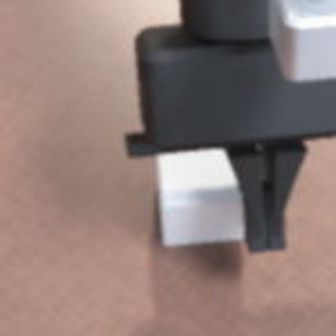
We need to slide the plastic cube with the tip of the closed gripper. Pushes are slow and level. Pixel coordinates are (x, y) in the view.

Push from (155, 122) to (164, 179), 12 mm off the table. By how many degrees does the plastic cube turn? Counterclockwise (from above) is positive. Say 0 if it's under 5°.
16
